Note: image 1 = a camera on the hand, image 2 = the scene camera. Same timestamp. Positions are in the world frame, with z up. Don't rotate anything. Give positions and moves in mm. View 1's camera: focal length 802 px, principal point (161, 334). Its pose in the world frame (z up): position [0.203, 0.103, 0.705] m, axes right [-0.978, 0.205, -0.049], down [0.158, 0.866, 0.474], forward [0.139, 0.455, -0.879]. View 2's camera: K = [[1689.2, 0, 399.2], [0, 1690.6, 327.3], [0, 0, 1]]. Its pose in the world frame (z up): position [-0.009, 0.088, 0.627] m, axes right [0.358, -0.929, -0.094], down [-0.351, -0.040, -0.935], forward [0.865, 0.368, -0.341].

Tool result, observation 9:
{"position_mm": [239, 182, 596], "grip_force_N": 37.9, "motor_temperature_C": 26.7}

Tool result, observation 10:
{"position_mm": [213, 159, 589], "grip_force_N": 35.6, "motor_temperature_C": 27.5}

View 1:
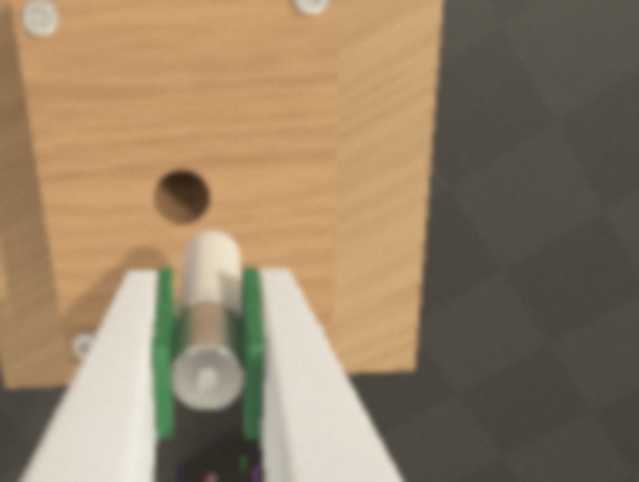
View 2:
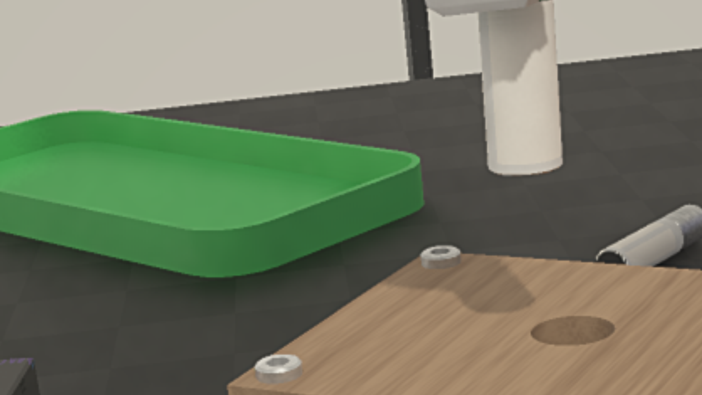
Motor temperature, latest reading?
27.5 C
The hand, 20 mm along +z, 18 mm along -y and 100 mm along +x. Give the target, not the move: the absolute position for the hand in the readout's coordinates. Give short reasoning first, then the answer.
Now at [213, 159, 589]
Move by [100, -18, 20]
x: 213 + 100 = 313
y: 159 - 18 = 141
z: 589 + 20 = 609
Final answer: [313, 141, 609]
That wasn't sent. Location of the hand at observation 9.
[239, 182, 596]
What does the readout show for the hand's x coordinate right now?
213 mm
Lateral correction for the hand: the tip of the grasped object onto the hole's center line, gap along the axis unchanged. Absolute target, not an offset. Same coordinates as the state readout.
[219, 155, 589]
